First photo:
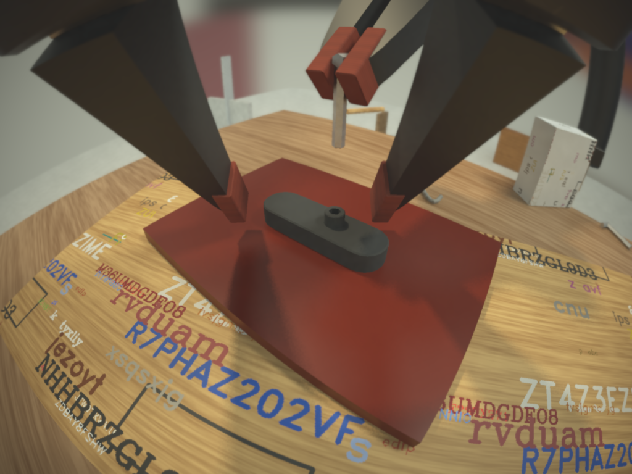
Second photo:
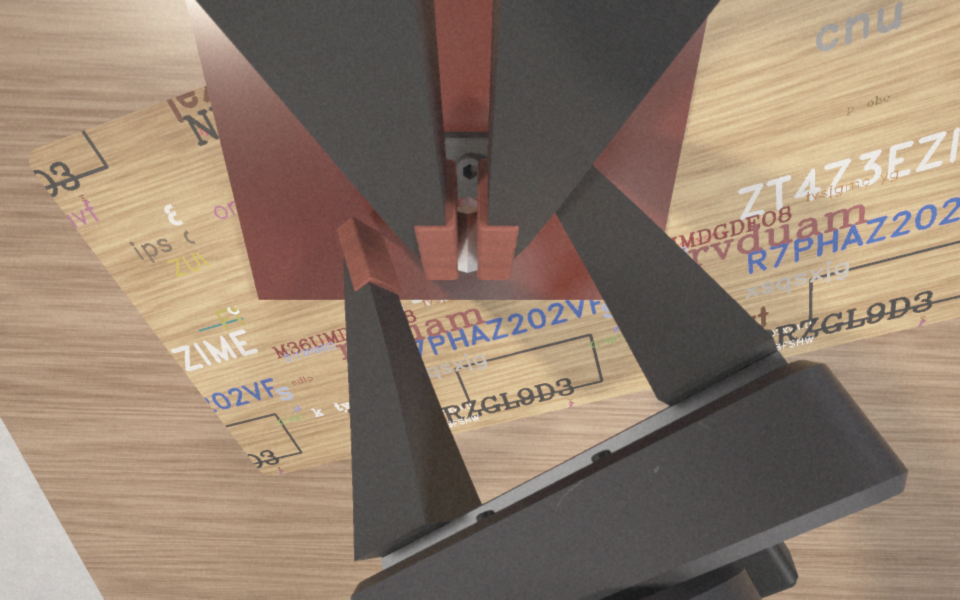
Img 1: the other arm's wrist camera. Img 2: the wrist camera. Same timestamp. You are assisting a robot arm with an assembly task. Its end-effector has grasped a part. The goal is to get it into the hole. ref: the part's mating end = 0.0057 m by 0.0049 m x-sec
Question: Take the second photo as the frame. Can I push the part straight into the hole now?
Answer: Yes. It's lined up and straight, so slide it straight in.
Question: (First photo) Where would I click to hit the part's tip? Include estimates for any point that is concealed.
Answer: [338, 146]
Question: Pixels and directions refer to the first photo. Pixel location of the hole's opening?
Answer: [334, 211]
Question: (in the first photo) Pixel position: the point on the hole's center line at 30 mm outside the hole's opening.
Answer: [337, 154]
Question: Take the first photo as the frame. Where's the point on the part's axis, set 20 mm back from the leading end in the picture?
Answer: [340, 101]
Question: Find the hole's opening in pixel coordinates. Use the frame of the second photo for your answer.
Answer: [469, 171]
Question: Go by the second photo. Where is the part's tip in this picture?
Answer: [469, 204]
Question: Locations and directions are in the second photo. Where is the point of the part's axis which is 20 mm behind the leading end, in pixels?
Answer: [468, 230]
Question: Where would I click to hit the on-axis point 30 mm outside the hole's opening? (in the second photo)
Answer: [469, 200]
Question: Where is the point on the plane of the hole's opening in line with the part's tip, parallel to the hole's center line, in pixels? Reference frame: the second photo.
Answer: [469, 171]
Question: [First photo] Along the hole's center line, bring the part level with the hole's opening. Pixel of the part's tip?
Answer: [334, 211]
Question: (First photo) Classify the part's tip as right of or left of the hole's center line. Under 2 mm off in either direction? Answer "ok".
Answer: ok
